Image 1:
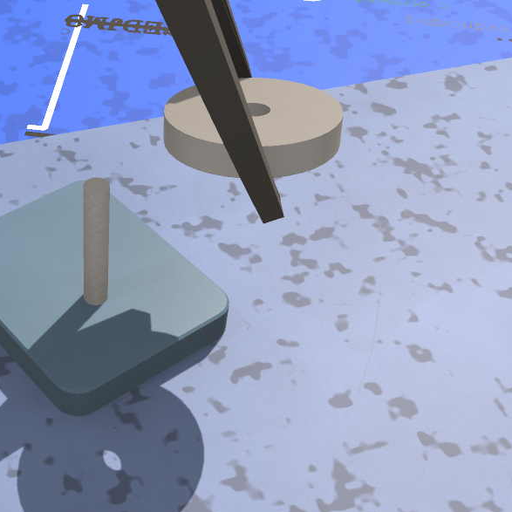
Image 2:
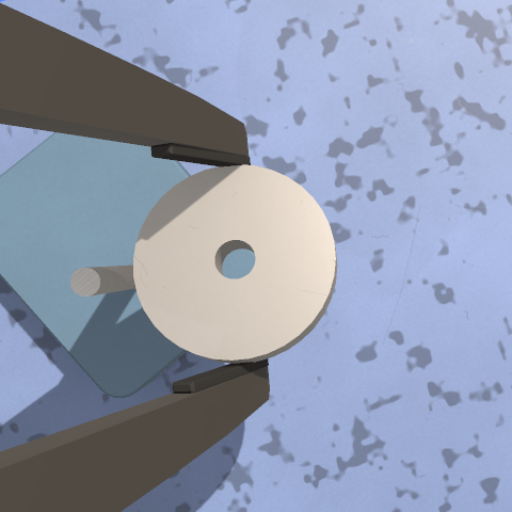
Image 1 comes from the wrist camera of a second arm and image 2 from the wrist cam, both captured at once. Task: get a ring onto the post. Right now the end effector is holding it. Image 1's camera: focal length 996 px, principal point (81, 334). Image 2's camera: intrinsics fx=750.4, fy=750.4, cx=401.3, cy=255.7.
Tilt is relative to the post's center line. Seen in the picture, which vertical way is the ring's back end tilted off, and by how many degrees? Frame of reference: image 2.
Up, 13°
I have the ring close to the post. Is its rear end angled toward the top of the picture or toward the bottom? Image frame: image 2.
Top
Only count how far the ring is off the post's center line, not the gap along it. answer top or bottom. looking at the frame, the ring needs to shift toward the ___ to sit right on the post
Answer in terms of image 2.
bottom
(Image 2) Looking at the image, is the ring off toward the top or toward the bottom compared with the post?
It's off toward the top of the image.
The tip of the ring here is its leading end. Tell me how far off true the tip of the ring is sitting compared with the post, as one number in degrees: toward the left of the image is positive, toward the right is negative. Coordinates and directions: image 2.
-3°
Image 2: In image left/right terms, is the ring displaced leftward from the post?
No
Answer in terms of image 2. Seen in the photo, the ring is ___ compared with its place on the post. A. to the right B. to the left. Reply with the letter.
A
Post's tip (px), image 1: (96, 186)
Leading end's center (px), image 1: (250, 140)
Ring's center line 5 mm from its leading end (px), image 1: (251, 120)
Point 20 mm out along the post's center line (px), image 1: (96, 118)
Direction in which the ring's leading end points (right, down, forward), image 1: [0.04, 0.82, 0.57]
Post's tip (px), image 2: (85, 282)
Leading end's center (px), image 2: (241, 267)
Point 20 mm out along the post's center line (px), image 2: (53, 285)
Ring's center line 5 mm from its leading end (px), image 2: (237, 262)
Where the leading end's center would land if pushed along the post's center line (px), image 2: (247, 266)
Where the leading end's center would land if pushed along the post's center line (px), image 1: (244, 182)
